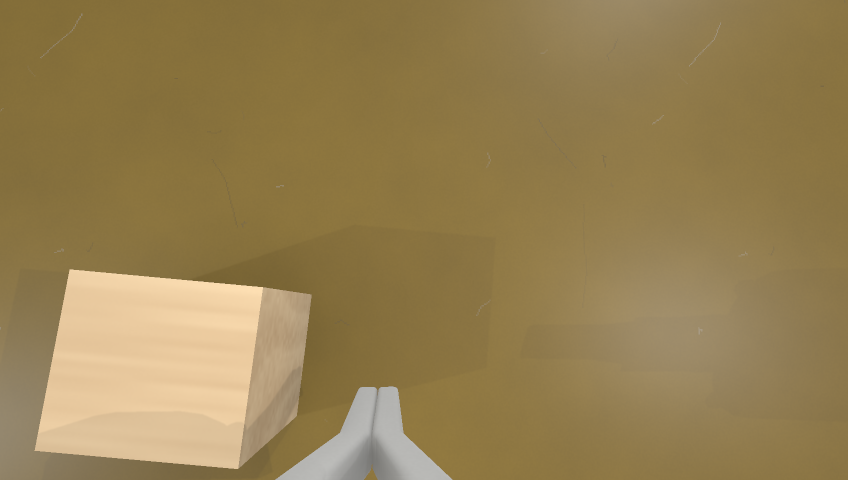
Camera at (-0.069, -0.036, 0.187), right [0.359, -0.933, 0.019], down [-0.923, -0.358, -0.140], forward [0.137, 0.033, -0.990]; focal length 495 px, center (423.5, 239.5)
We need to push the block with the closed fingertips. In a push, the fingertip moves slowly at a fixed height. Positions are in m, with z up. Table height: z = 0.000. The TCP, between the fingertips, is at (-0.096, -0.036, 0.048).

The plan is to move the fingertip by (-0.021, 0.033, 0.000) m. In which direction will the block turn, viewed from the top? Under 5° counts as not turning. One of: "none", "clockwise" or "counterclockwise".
clockwise
